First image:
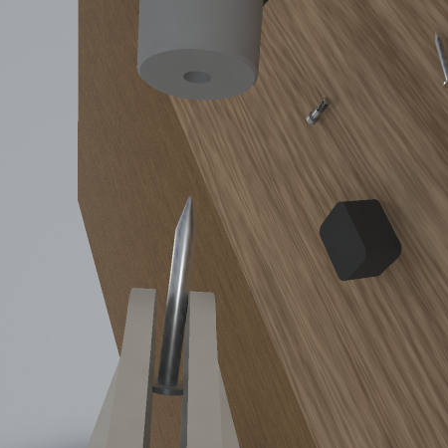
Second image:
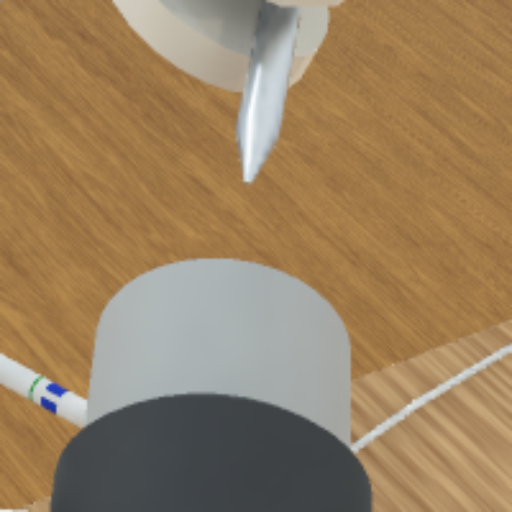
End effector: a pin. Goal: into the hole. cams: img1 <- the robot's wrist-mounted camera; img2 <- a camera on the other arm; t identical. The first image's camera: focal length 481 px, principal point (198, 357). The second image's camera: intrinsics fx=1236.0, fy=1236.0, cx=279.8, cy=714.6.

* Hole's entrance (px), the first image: (197, 77)
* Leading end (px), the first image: (190, 196)
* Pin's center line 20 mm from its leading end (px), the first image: (175, 321)
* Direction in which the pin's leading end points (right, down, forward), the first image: [0.13, -0.97, -0.21]
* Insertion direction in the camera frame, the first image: [0.06, -0.99, -0.14]
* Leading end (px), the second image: (247, 184)
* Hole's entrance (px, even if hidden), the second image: (224, 351)
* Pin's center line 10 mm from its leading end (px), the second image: (264, 92)
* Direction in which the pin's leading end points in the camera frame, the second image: [-0.13, 0.91, -0.40]
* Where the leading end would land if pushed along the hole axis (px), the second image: (236, 356)
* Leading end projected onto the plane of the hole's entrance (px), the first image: (197, 80)

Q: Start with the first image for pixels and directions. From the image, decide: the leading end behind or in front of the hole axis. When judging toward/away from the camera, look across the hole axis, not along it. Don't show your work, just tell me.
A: Behind

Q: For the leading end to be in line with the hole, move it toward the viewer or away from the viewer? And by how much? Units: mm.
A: Toward, 1.0 mm

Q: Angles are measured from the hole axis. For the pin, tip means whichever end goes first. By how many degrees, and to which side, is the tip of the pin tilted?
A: 4° to the right

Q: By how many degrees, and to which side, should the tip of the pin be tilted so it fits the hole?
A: 4° to the left

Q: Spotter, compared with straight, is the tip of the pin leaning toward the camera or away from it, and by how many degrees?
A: Toward the camera, 4°

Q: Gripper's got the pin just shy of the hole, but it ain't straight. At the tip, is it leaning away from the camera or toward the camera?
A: Toward
